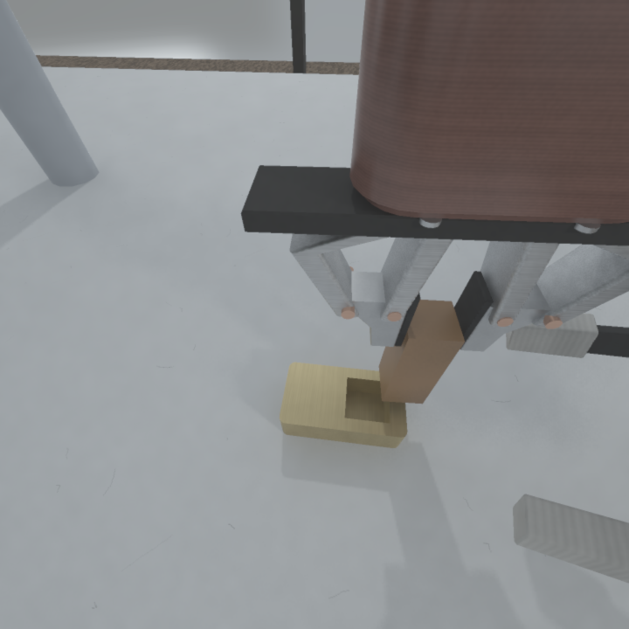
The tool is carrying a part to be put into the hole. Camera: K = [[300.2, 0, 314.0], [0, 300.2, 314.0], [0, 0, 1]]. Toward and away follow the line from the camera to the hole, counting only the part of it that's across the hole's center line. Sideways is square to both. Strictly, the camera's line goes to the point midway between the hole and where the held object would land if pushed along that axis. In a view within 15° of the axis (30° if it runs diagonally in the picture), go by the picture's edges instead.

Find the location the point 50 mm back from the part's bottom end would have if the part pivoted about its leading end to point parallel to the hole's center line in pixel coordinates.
(428, 325)
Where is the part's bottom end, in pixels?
(399, 384)
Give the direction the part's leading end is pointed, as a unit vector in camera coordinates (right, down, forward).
[-0.02, 0.65, 0.76]
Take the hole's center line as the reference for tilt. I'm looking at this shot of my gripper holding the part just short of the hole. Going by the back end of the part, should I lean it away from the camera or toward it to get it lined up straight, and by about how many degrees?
Toward the camera, 2°
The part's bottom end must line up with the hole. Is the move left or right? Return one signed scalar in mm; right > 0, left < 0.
-11.8
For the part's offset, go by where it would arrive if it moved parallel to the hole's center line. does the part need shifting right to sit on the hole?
no
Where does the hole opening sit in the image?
(367, 399)
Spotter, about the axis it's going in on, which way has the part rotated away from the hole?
Counterclockwise
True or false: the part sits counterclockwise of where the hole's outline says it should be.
True.
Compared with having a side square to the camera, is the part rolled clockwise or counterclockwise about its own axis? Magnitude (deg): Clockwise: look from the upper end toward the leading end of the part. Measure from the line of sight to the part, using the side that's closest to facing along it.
counterclockwise, 28°
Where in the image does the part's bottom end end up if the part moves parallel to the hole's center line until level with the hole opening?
(396, 391)
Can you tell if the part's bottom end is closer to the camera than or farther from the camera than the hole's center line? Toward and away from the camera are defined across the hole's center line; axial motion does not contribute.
farther
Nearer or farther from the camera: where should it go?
nearer
